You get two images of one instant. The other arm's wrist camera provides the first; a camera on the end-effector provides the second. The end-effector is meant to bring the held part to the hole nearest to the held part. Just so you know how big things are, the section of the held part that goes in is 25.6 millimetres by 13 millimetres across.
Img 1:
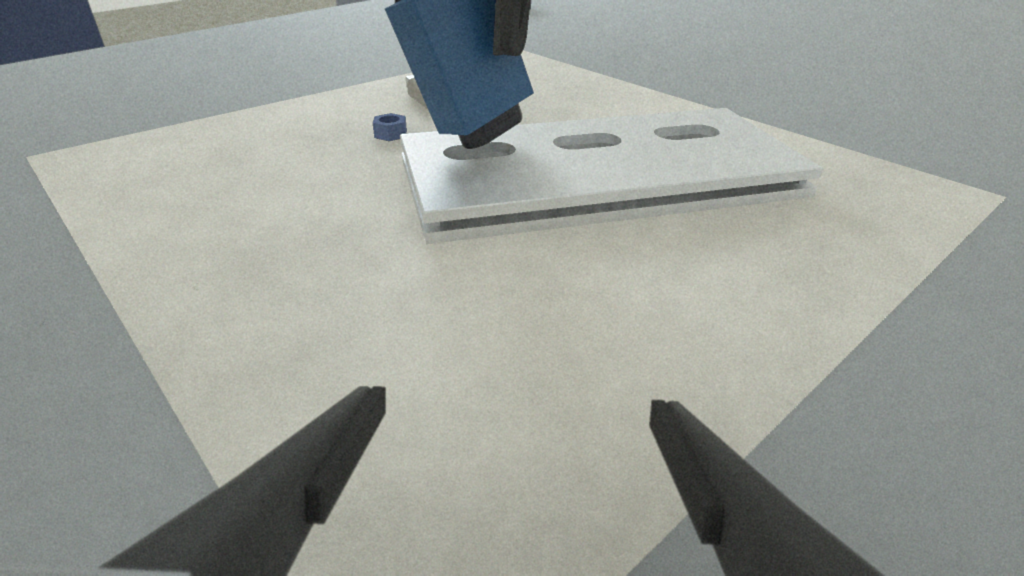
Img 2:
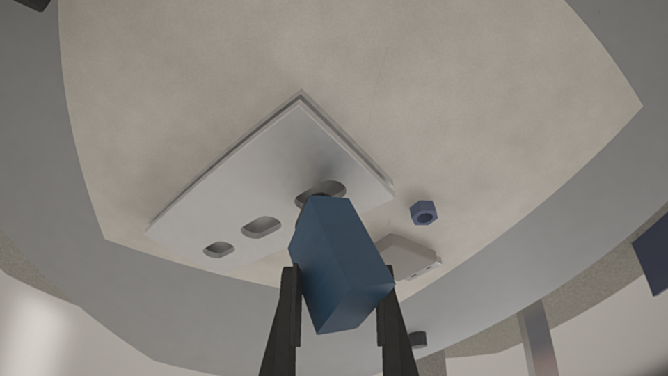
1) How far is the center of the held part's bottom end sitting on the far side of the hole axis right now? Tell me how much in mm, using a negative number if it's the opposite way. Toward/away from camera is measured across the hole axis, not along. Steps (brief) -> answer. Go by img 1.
Img 1: leading end at (493, 132), hole at (479, 150)
Img 2: leading end at (312, 213), hole at (319, 196)
Let g be the gap along the axis, d the offset away from img 1's camera, and s the offset to the right in img 1
s ≈ 5.0 mm
In img 1 it looks 6.1 mm out along the axis: 0.92 g + 0.39 d = 6.1
In img 2 it looks -2.8 mm across the axis (right is positive): 0.5 d - 0.86 s = -2.8
Solving: g = 5.4 mm, d = 3.0 mm
So: 3.0
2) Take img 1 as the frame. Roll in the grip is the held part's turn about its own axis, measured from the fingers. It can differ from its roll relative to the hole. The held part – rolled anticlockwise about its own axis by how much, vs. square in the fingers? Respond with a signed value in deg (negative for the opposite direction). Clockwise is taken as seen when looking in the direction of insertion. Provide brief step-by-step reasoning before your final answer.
Across its leading end, its midline runs from (468, 148) to (517, 117)
Square in the fingers, that would run from (480, 147) to (506, 118)
So it's rolled about 26° clockwise
So: -26
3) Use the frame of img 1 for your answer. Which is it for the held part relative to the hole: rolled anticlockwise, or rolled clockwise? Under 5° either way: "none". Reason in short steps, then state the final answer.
Across its leading end, its midline runs from (468, 148) to (517, 117)
Matched to the hole, that would run from (462, 146) to (524, 118)
So it's rolled about 27° anticlockwise
So: anticlockwise
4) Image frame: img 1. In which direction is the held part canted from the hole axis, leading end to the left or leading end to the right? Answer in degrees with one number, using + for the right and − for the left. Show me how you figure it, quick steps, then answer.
Leading end at (493, 132)
30 mm back along its center line: (461, 47)
If it were straight, that would be at (493, 42)
The difference has a component of 32.5 px to the left
At about 3.09 px/mm, that's 32.5 / 3.09 = 10.5 mm
Its rear end leans asin(10.5 / 30) = 20° that way, so its leading end points to the right
So: 20
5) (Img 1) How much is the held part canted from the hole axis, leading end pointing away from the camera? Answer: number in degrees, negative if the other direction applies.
-4
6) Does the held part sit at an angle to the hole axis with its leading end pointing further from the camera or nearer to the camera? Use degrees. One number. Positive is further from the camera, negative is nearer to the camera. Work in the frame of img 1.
-4
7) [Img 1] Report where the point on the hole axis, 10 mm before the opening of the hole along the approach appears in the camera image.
(479, 123)
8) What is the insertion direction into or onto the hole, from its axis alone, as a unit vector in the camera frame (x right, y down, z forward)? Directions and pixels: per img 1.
[-0.01, 0.81, 0.58]
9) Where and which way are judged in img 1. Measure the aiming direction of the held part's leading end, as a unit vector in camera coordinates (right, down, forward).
[0.34, 0.79, 0.50]
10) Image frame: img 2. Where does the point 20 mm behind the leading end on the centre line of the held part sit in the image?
(327, 248)
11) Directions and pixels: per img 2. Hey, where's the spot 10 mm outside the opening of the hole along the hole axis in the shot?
(318, 215)
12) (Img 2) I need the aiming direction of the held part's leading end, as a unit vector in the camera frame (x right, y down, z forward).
[-0.33, -0.64, 0.69]
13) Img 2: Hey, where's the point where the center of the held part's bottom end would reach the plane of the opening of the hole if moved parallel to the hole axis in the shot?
(313, 203)
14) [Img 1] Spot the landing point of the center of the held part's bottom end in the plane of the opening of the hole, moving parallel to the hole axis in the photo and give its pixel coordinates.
(493, 147)
